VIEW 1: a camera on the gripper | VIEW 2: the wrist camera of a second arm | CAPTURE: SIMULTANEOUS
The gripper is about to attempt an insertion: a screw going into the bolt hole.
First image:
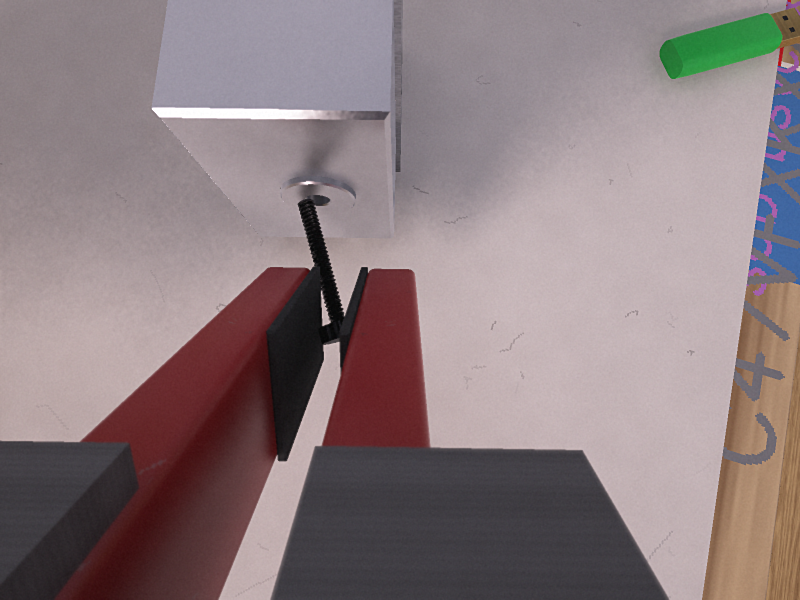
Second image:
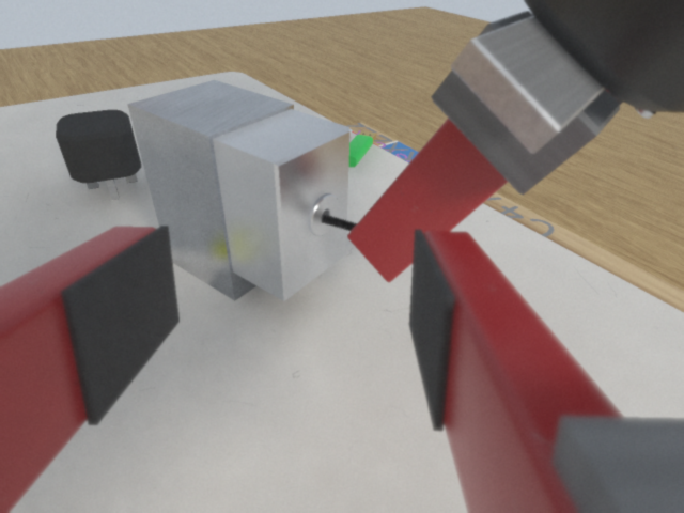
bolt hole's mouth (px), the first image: (318,200)
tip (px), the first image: (305,202)
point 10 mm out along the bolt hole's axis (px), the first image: (316,240)
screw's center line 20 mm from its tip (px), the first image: (327,282)
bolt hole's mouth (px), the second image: (326,215)
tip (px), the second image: (322,218)
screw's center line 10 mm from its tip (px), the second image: (346,225)
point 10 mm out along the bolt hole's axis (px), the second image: (346,224)
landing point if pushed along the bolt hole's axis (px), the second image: (321,217)
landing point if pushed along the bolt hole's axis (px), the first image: (305,199)

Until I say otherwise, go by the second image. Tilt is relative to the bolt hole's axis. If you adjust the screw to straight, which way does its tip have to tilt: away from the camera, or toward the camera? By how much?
Away from the camera, 16 degrees

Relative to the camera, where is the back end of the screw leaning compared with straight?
Away from the camera

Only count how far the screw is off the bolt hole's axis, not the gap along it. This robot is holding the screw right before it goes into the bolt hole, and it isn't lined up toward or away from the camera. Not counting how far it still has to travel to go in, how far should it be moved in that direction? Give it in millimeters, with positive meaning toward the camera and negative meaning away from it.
-2.6 mm

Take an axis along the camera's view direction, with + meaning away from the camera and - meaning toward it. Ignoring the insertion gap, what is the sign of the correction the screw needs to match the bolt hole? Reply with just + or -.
+

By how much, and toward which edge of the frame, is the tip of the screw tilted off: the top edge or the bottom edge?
7° toward the bottom edge

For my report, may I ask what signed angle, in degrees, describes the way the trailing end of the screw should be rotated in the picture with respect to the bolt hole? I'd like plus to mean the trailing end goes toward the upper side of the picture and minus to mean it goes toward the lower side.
-7°

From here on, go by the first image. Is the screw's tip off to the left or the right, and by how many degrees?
The left, 18°

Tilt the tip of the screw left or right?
Right
